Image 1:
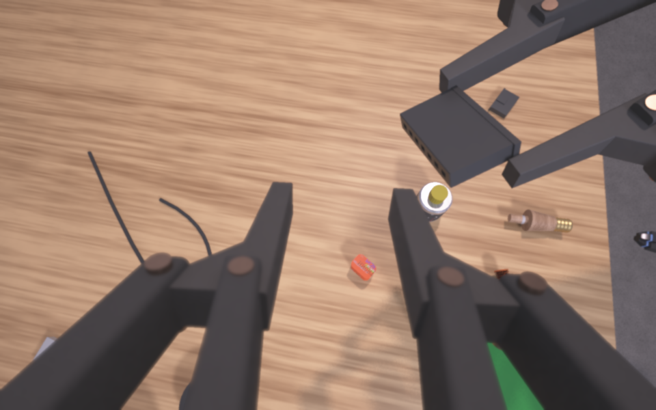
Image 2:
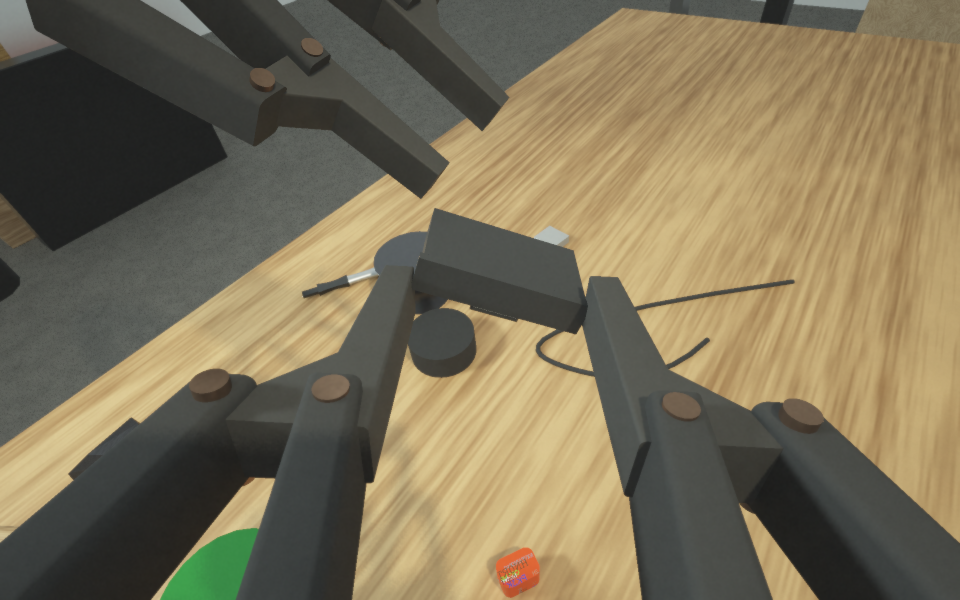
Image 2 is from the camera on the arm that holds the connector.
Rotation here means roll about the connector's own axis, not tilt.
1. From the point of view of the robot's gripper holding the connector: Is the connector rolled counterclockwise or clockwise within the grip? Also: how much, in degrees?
Clockwise, 15.8 degrees

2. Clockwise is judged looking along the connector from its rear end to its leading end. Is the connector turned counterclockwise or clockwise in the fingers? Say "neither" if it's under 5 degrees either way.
Clockwise
